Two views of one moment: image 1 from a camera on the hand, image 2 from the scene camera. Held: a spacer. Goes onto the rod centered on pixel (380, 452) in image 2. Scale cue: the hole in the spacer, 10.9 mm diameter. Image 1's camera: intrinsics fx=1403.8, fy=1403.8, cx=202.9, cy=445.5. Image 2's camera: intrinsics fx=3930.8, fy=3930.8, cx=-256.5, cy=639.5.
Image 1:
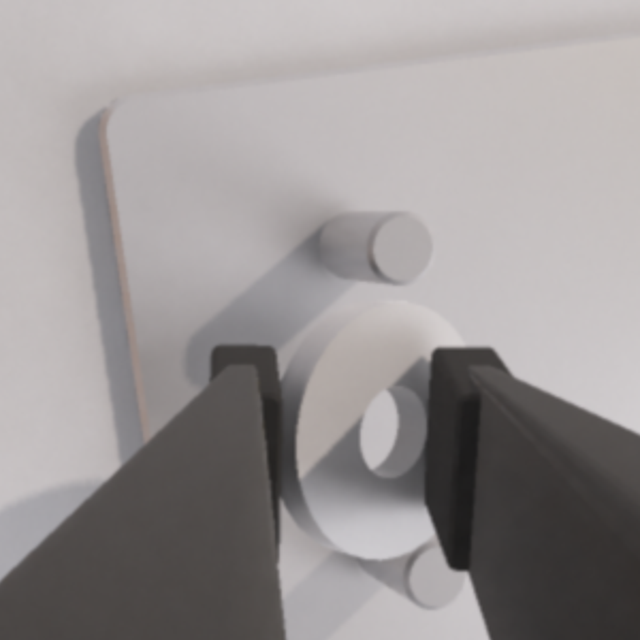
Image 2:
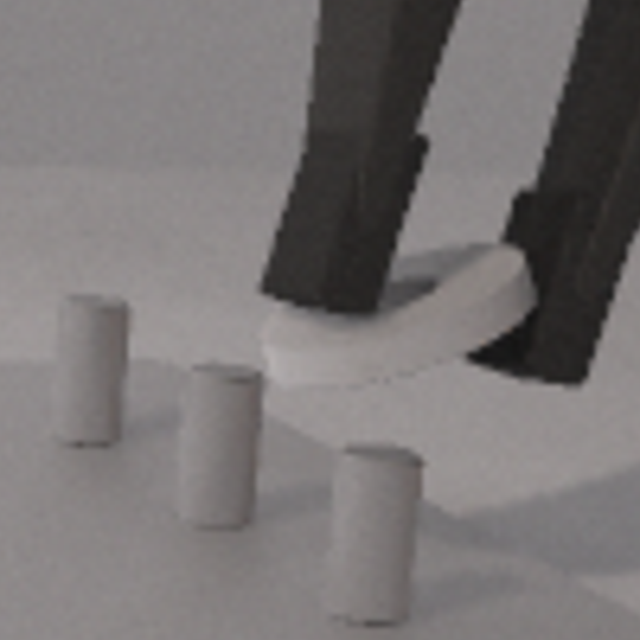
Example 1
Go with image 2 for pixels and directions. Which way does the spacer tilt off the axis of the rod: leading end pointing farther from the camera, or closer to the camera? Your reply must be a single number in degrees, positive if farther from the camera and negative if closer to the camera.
7
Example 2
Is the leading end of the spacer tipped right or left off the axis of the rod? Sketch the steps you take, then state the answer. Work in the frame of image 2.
Leading end at (403, 336)
10 mm back along its center line: (378, 253)
If it were straight, that would be at (411, 248)
The difference has a component of 32.2 px left
At about 9.07 px/mm, that's 32.2 / 9.07 = 3.6 mm
Its back end leans asin(3.6 / 10) = 21° that way, so its leading end points right
Answer: right
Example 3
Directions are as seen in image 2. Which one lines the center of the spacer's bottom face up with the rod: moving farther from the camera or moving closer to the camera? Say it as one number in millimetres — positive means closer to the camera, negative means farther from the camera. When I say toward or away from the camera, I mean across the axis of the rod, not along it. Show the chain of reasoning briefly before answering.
Image 2: leading end at (403, 336), rod at (380, 452)
Image 1: leading end at (365, 427), rod at (403, 248)
Let g be the gap along the axis, d the offset away from image 2's camera, and s the offset to the right in image 2
s ≈ 1.3 mm
In image 2 it looks 13.2 mm out along the axis: 0.98 g + 0.21 d = 13.2
In image 1 it looks 21.4 mm across the axis (down is positive): 0.97 d - 0.25 s = 21.4
Solving: g = 8.7 mm, d = 22.4 mm
Answer: 22.4
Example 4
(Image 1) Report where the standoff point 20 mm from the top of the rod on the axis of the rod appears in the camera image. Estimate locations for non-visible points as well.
(475, 253)
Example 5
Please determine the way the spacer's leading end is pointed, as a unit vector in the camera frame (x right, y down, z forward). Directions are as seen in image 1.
[-0.61, -0.13, 0.78]
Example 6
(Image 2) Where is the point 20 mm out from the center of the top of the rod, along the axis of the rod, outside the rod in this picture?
(397, 268)
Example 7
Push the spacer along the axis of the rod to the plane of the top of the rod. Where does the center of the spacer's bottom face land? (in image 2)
(396, 411)
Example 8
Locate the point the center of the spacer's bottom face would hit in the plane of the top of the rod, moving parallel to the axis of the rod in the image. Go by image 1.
(339, 417)
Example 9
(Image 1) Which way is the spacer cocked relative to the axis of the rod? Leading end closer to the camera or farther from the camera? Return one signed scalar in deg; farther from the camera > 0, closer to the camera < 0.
-21
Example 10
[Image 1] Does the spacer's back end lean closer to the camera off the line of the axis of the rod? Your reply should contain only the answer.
no
